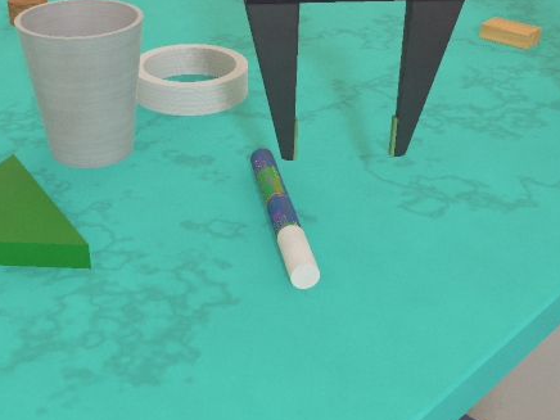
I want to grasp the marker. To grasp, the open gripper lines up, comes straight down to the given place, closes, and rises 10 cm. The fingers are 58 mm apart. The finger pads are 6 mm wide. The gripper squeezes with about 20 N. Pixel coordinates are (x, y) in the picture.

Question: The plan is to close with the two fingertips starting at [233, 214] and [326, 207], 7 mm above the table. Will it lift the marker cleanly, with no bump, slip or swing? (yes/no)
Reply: yes
